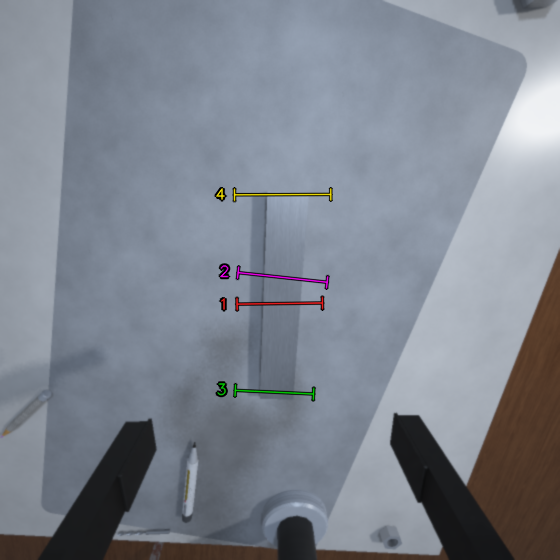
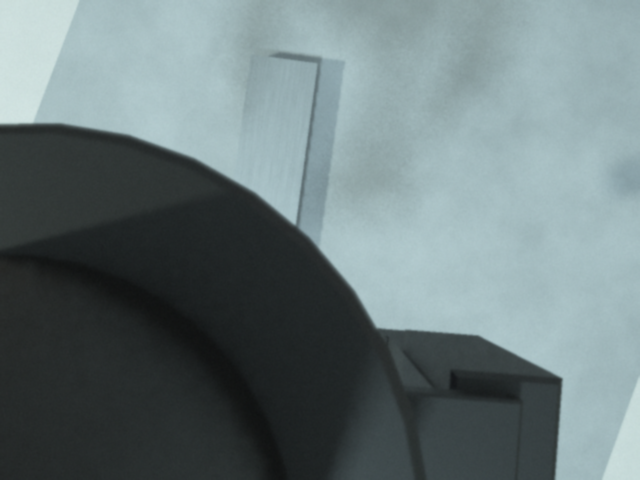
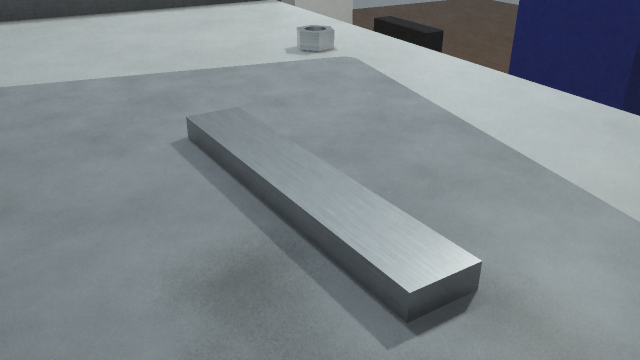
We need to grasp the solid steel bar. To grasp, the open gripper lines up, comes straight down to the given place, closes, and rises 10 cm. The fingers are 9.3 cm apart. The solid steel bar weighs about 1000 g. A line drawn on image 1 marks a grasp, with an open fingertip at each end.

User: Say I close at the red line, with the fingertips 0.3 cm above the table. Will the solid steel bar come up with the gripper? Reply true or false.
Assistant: true

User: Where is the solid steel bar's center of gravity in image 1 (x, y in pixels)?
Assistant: [281, 304]
